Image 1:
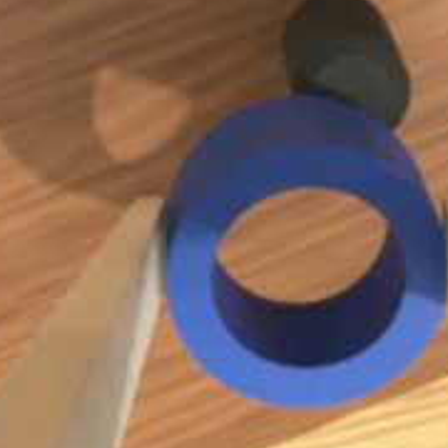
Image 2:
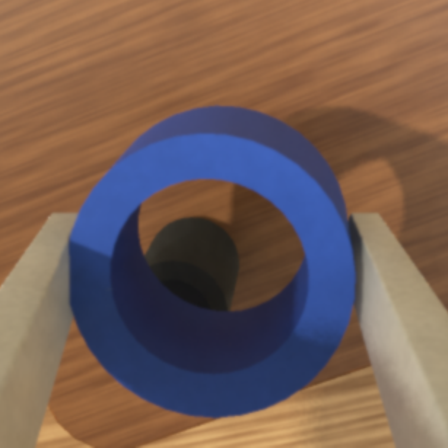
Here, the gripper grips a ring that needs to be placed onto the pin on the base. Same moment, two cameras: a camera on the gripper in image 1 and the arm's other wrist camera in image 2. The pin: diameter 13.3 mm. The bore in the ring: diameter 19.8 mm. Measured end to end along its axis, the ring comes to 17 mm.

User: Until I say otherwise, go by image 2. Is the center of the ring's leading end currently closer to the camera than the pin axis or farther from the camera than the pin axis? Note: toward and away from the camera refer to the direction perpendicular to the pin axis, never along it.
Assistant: closer

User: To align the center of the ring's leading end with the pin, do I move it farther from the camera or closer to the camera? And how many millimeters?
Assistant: 14 mm farther

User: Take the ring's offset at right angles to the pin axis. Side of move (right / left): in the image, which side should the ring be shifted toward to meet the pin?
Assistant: Left

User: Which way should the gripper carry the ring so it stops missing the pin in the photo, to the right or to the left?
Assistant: It should carry it to the left.
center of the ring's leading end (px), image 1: [298, 220]
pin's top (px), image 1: [353, 97]
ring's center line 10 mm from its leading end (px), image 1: [304, 254]
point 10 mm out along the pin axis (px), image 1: [363, 126]
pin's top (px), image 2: [172, 318]
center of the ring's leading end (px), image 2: [223, 228]
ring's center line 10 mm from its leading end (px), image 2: [214, 255]
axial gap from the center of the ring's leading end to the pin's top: 4 mm
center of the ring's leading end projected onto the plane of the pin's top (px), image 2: [226, 218]
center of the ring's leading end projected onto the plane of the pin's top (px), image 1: [295, 206]
